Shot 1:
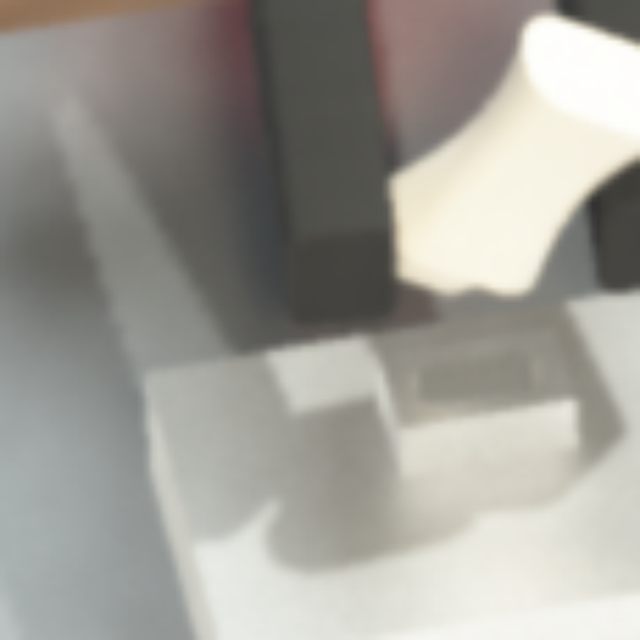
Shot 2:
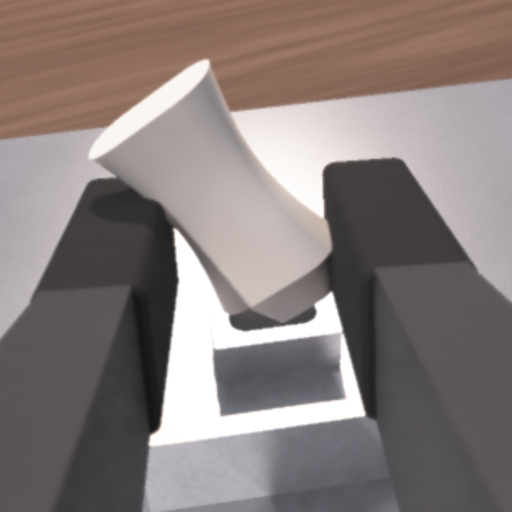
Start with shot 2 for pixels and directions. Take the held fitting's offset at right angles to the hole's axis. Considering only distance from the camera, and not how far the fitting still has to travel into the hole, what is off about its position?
It is too close to the camera

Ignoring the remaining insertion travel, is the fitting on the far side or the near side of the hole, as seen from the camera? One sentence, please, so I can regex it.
It is on the near side.

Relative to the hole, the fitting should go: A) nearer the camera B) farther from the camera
B

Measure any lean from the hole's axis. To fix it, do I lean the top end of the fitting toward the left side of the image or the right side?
Right side

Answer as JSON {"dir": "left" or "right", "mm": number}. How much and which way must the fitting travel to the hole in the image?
{"dir": "left", "mm": 3.8}

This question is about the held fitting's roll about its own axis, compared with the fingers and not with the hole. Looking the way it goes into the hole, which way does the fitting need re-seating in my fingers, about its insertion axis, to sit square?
Counterclockwise

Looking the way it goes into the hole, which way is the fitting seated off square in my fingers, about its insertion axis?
Clockwise

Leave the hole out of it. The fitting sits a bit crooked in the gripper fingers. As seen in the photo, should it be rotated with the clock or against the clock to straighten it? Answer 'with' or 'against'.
against

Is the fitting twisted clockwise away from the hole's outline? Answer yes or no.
Yes

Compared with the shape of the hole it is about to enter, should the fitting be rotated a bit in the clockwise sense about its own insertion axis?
No

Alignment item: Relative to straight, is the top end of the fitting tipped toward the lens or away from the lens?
The top end is tipped 9° away from the lens.
